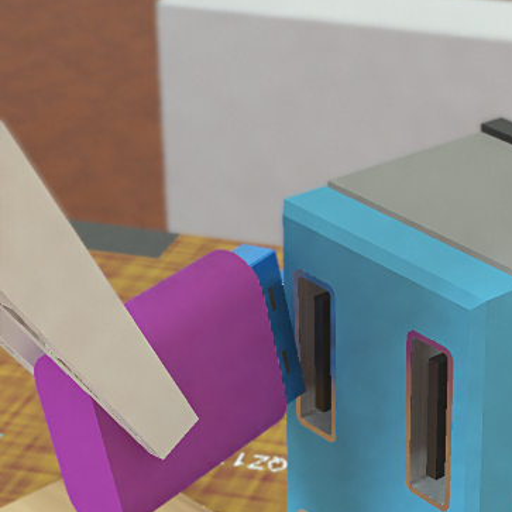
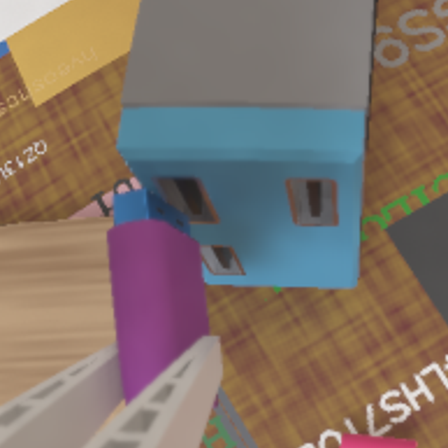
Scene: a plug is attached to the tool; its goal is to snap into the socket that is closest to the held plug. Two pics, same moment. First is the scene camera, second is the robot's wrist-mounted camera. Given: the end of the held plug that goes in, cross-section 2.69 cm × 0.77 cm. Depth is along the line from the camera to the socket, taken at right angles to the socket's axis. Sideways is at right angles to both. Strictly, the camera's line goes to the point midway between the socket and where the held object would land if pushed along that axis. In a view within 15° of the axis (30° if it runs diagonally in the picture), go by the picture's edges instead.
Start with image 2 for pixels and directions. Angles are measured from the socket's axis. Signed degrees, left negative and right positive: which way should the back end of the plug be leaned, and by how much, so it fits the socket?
-11°

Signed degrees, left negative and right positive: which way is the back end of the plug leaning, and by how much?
+11°

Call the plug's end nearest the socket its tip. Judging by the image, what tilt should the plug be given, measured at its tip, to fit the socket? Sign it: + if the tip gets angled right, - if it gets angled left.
11°

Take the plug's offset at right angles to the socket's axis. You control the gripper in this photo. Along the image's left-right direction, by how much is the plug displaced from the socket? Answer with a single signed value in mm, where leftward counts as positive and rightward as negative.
+7.7 mm

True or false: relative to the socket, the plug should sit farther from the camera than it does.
True

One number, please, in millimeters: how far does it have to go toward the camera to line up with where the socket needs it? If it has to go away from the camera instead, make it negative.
-4.1 mm

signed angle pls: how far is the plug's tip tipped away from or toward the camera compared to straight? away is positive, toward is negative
-3°

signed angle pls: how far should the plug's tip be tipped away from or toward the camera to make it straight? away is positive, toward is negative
+3°
